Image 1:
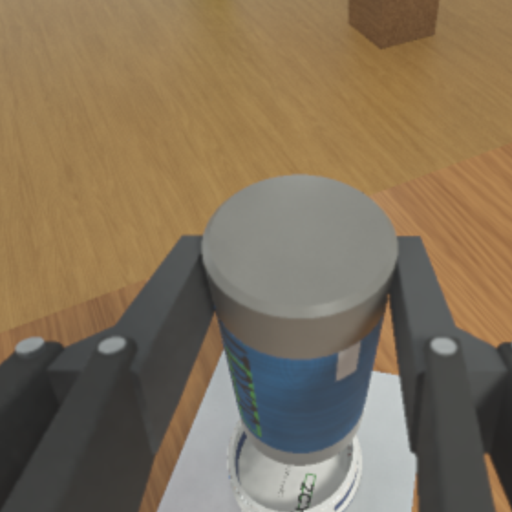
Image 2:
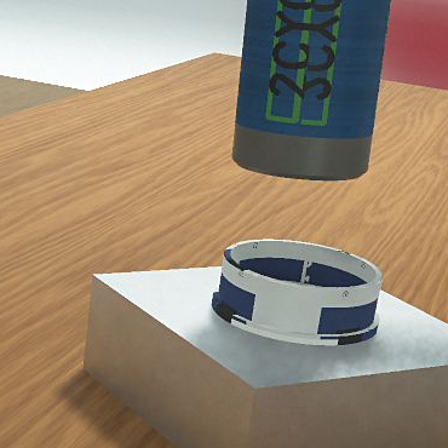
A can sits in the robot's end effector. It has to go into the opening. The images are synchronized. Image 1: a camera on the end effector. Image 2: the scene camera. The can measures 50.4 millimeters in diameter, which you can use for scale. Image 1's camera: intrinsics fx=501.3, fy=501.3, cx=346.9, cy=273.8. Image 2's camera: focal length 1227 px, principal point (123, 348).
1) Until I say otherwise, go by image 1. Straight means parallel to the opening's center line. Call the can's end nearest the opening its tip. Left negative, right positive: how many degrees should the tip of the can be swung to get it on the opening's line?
3°
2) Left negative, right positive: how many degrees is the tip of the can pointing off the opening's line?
-3°
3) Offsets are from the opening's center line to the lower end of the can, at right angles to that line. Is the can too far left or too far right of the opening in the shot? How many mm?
Right, 7.0 mm
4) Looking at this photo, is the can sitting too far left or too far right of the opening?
It's sitting too far right.
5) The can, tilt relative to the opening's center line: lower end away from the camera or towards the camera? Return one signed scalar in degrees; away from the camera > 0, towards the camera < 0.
1
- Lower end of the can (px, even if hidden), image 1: (302, 406)
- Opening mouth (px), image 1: (293, 448)
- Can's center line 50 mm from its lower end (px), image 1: (302, 341)
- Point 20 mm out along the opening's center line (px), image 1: (289, 430)
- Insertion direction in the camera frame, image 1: [0.00, 0.64, 0.77]
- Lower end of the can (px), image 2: (298, 168)
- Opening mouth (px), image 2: (302, 262)
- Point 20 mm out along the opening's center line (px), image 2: (311, 212)
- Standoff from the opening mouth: 35.4 mm
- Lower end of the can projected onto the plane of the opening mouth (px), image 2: (283, 259)
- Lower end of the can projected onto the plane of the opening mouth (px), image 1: (307, 439)
